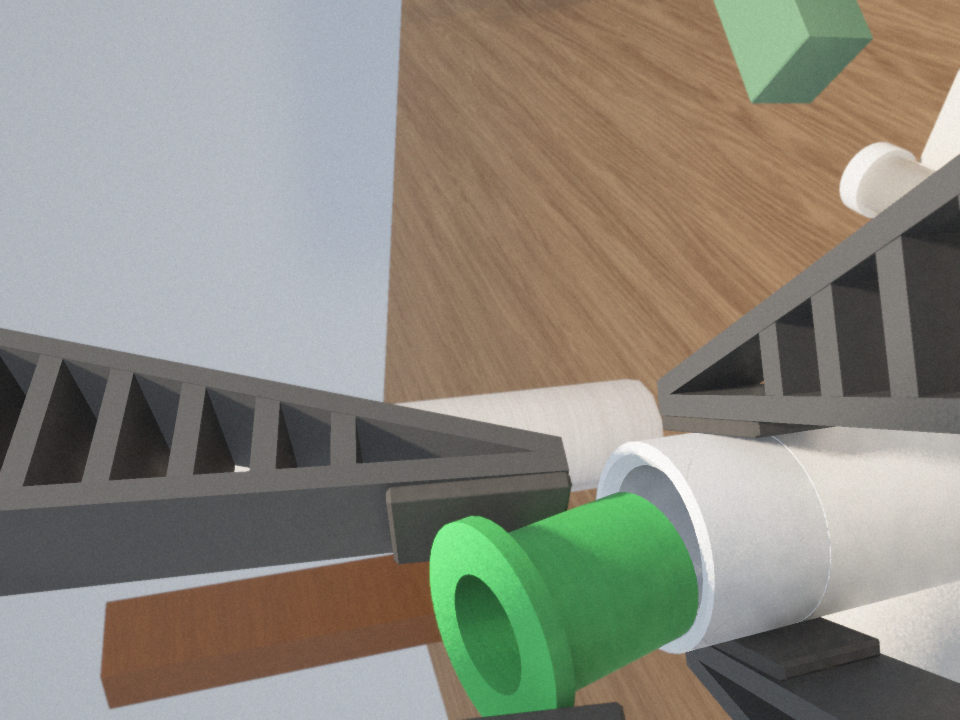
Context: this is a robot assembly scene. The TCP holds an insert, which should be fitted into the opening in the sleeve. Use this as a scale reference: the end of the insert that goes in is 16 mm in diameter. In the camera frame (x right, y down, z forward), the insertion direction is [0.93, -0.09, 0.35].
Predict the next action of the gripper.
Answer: Swing the insert's back end 9 degrees toward the top of the picture and 7 degrees further from the camera, pivoting on its leading end. Shift the insert 1.9 mm toward the top of the picture and 3.0 mm further from the camera. Then push it straight in.
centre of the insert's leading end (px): (641, 564)
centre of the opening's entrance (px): (645, 545)
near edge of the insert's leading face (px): (689, 554)
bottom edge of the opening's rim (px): (666, 627)
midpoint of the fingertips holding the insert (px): (586, 613)
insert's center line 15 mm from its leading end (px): (527, 615)
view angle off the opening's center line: 60 degrees
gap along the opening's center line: 2.8 mm
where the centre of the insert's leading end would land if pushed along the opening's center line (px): (663, 560)
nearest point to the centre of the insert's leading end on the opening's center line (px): (624, 550)
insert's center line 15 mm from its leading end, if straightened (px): (512, 592)
